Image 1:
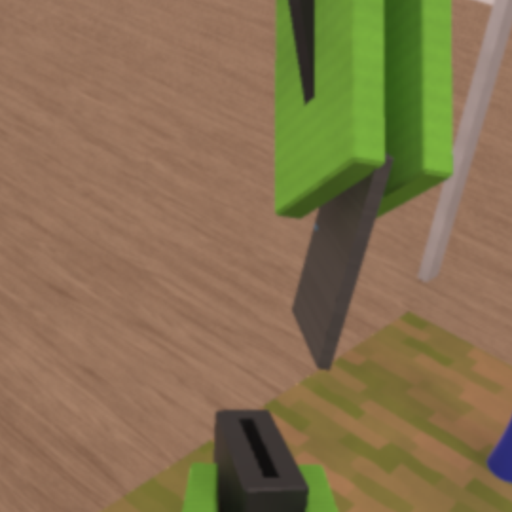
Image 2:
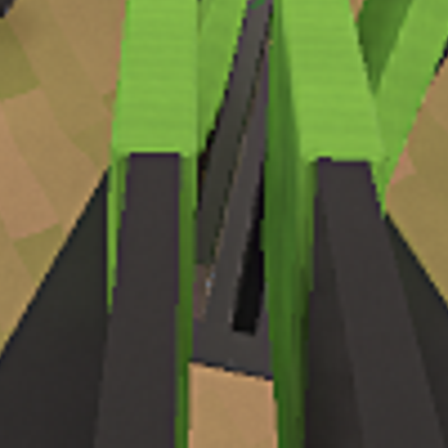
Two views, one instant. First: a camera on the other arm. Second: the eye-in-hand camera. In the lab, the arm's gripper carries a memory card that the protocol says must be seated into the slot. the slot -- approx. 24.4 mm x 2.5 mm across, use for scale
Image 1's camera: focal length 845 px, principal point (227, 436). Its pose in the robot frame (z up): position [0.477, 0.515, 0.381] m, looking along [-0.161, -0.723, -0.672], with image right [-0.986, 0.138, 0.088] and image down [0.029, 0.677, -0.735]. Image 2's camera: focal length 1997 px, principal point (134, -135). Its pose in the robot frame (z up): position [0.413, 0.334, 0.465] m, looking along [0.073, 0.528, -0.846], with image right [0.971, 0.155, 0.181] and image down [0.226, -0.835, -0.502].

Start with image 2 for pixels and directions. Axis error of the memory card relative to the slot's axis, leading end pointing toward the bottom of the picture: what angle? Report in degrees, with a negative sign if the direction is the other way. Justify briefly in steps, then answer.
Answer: Leading end at (223, 187)
30 mm back along its center line: (234, 112)
If it were straight, that would be at (289, 165)
The difference has a component of 53.5 px toward the top of the picture
At about 13.33 px/mm, that's 53.5 / 13.33 = 4.0 mm
Its rear end leans asin(4.0 / 30) = 8° that way, so its leading end points toward the bottom of the picture
So: 8
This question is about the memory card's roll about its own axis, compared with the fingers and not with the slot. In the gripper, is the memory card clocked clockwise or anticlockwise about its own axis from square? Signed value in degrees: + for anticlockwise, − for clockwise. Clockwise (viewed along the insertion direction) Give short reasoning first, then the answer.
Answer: Across its leading end, its midline runs from (212, 184) to (234, 190)
Square in the fingers, that would run from (211, 186) to (235, 187)
So it's rolled about 12° clockwise
So: -12
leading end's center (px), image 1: (309, 339)
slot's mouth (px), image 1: (258, 444)
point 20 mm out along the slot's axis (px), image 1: (264, 331)
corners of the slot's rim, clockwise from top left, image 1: (238, 417), (252, 416), (280, 476), (264, 477)
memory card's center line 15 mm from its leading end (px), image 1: (333, 250)
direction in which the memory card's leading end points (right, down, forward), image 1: [-0.21, 0.86, 0.47]
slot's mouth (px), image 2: (267, 208)
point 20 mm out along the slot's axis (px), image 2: (309, 199)
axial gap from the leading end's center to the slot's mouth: 18.6 mm
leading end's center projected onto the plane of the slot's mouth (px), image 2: (192, 197)
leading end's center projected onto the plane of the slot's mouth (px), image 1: (300, 442)
